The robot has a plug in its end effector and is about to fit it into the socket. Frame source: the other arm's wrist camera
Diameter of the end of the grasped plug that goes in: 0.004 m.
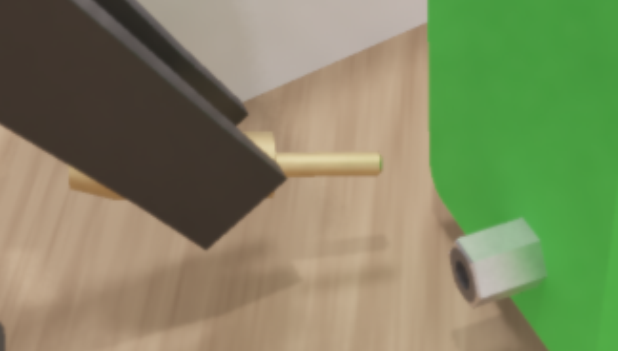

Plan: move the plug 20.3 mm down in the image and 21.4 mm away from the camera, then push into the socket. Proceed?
No. That move goes the wrong way. Swing the plug's back end 16 degrees down in the image and 4 degrees towards the camera, pivoting on its tip. Move the plug 20.3 mm down in the image and 21.4 mm towards the camera. Then slide it straight in.
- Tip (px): [381, 163]
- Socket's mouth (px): [462, 274]
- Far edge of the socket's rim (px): [457, 275]
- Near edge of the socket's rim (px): [467, 274]
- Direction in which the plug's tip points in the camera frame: [0.98, -0.03, 0.18]
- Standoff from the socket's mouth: 0.5 mm
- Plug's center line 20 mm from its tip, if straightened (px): [266, 198]
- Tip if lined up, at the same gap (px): [459, 276]
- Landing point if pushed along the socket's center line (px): [384, 162]
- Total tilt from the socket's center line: 17 degrees
